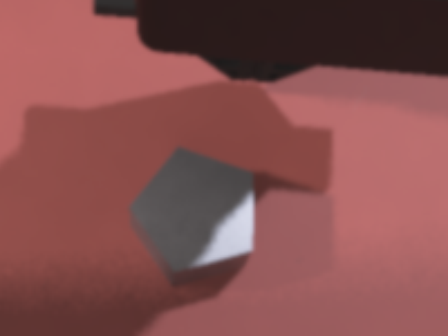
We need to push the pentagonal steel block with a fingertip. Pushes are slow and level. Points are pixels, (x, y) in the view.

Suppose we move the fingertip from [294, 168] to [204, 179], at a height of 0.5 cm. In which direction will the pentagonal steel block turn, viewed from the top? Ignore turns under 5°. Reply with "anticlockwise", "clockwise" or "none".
anticlockwise
